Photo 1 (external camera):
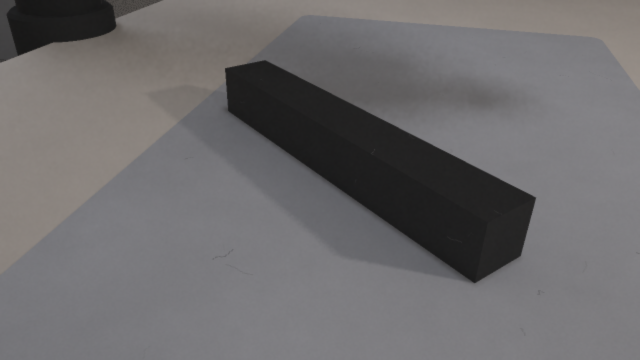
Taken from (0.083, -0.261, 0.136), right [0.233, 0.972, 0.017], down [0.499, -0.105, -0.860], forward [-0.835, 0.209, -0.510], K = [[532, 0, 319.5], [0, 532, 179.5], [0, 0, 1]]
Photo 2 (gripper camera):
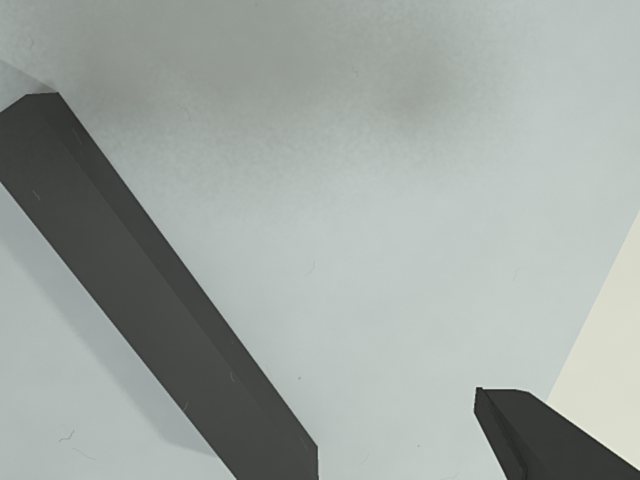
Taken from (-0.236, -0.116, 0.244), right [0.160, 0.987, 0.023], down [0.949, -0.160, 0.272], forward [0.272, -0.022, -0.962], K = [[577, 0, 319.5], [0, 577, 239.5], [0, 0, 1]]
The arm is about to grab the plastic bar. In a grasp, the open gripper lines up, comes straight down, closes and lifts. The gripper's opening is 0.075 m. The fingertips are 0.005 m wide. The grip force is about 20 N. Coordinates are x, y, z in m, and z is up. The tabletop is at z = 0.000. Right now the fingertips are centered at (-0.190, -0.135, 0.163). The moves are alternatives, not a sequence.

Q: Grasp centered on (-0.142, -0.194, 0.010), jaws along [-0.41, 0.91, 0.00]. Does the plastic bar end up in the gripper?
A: Yes.

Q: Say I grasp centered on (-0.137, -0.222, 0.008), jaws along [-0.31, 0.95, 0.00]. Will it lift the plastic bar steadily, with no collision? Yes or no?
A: No

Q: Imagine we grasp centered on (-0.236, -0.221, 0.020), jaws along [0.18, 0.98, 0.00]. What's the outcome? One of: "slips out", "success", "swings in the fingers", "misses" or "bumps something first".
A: slips out

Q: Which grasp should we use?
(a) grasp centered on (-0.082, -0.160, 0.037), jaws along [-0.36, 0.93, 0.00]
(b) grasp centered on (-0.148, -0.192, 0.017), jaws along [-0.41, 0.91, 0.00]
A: (b)

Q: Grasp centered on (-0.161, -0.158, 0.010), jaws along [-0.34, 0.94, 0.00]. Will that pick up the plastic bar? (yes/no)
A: no

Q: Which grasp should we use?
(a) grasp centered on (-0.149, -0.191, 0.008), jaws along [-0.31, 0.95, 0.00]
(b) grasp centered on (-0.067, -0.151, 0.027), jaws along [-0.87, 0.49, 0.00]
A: (a)

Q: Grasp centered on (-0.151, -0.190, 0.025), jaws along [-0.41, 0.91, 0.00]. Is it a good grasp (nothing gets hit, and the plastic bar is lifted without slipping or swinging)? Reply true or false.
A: true
